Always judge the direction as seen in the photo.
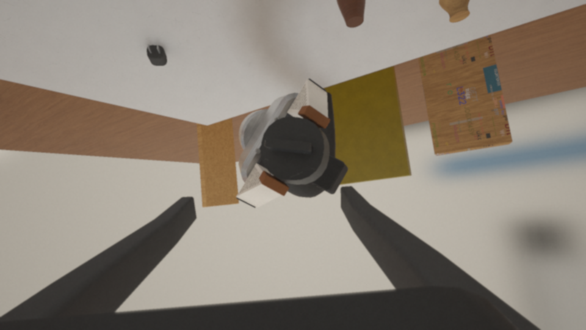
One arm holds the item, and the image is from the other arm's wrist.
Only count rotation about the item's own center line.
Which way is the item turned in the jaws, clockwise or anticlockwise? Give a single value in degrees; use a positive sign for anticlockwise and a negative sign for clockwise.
25
